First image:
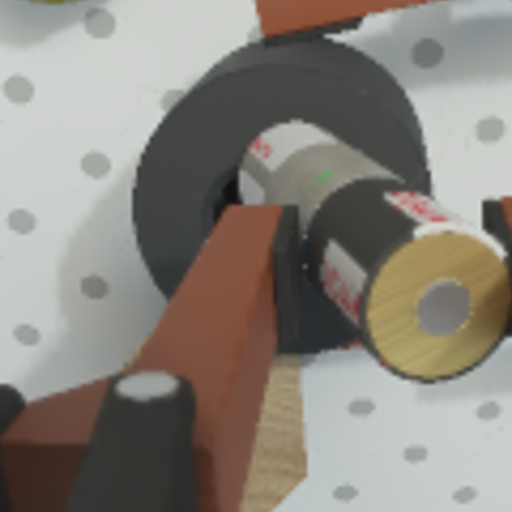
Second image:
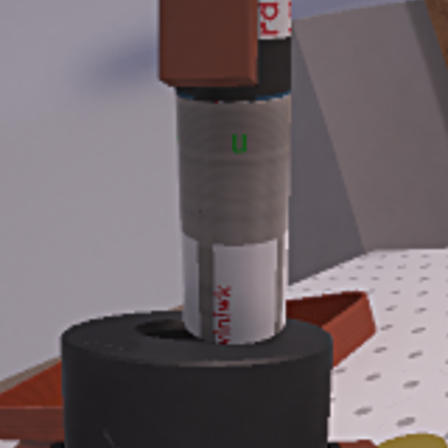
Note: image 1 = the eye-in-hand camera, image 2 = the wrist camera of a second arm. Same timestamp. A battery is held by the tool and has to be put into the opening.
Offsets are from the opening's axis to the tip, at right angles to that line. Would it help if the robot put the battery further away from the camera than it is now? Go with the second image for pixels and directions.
Yes
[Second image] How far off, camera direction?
7 mm too close to the camera.
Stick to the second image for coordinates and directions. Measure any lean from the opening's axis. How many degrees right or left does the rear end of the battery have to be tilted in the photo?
2° right.
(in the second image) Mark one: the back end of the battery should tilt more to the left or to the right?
right
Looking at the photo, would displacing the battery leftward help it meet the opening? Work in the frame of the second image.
Yes
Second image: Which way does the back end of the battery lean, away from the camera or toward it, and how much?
Toward the camera, 18 degrees.
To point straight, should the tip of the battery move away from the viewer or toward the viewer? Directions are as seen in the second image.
toward
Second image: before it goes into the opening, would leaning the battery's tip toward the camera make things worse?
no
